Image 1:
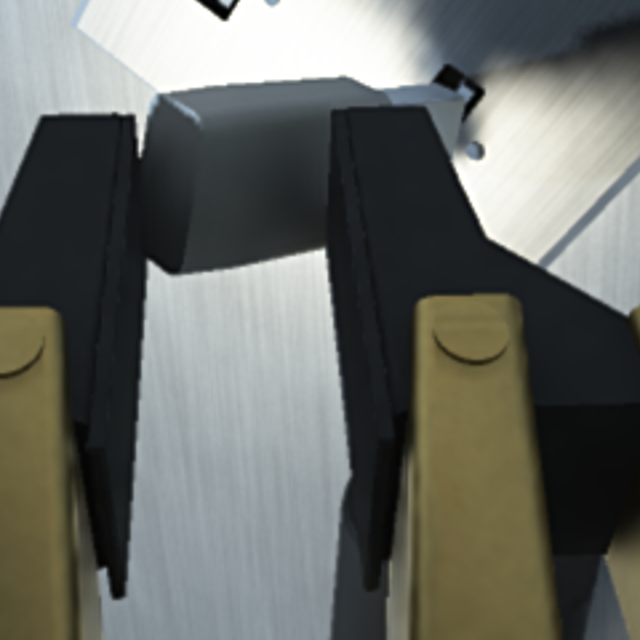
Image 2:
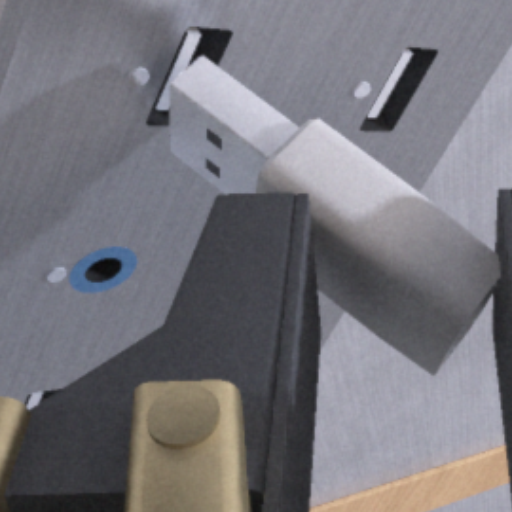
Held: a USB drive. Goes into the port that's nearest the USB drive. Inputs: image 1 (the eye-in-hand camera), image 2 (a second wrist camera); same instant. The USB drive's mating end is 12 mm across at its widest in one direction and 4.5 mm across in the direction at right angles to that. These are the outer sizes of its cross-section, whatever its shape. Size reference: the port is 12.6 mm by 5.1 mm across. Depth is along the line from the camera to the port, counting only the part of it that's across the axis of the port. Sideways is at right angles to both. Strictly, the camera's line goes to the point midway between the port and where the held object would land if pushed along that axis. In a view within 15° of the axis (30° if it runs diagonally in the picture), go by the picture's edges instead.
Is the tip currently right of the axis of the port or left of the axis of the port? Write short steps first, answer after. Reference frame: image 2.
Tip at (184, 104), port at (188, 78)
Gap along the axis ≈ 3.8 mm
Pushed straight in, it lands at (171, 78)
Its miss has a component of 15.3 px left
Scale that way ≈ 10.4 px/mm
Offset = 15.3 / 10.4 = 1.5 mm
=> Left
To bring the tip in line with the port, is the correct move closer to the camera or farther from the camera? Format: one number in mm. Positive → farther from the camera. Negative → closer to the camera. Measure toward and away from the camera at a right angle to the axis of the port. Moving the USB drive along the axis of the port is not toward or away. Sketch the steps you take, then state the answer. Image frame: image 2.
Image 2: tip at (184, 104), port at (188, 78)
Image 1: tip at (438, 145), port at (434, 118)
Let g be the gap along the axis, d the offset away from image 2's camera, and s the offset to the right in image 2
s ≈ -1.5 mm
In image 2 it looks 2.0 mm out along the axis: 0.72 g + 0.69 d + 0.01 s = 2.0
In image 1 it looks 2.0 mm out along the axis: 0.5 g - 0.7 d + 0.51 s = 2.0
Solving: g = 3.9 mm, d = -1.2 mm
=> 1.2
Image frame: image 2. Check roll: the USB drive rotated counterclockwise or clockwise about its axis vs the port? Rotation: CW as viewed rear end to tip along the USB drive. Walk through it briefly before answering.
Across its tip, its midline runs from (167, 118) to (201, 90)
Matched to the port, that would run from (169, 111) to (199, 97)
So it's rolled about 27° counterclockwise
=> Counterclockwise
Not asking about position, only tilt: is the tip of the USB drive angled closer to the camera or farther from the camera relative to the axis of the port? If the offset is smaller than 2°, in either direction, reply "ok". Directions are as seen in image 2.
Closer
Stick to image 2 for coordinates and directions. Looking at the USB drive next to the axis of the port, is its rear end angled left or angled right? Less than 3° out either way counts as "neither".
Right
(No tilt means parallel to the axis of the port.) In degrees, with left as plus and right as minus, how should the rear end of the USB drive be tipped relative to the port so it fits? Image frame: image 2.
+23°
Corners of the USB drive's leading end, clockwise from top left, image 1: (434, 81), (468, 96), (443, 209), (410, 191)
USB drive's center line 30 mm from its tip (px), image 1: (202, 178)
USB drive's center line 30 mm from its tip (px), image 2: (436, 296)
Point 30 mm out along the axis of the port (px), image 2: (313, 315)
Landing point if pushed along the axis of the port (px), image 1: (448, 129)
